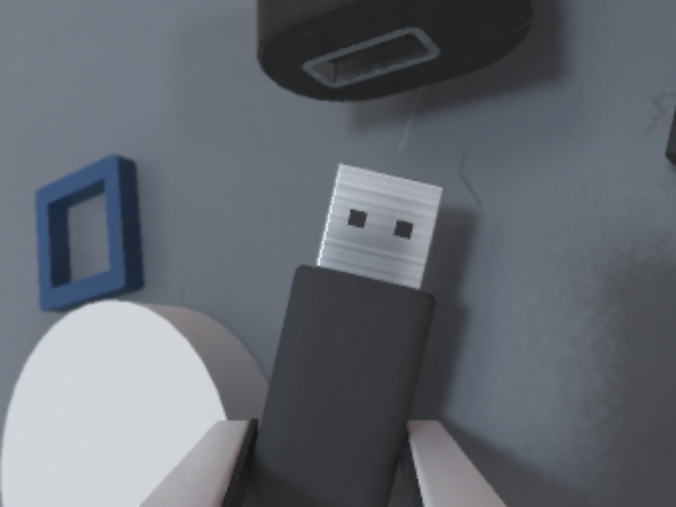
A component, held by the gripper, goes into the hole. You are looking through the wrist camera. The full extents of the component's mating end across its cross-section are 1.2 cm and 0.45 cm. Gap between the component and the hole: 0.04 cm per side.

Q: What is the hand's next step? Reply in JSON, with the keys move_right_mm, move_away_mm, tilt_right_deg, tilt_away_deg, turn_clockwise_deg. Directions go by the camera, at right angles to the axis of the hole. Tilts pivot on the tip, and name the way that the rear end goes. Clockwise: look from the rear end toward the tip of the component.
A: {"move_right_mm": -2.0, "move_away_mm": -3.2, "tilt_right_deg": 15, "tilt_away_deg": -7, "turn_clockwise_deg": -31}

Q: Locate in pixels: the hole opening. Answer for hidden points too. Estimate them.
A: (370, 59)

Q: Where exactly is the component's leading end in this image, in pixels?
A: (390, 177)

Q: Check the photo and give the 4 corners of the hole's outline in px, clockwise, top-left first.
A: (309, 65), (412, 31), (432, 53), (334, 83)

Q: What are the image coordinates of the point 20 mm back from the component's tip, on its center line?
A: (351, 347)

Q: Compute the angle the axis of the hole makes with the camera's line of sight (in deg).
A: 62

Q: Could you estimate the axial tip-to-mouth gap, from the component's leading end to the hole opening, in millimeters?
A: 12

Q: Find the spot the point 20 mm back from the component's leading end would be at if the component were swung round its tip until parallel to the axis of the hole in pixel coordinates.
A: (396, 352)

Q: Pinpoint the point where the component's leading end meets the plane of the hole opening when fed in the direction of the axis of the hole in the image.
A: (387, 72)

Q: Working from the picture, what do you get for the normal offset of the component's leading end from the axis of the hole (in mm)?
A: 4
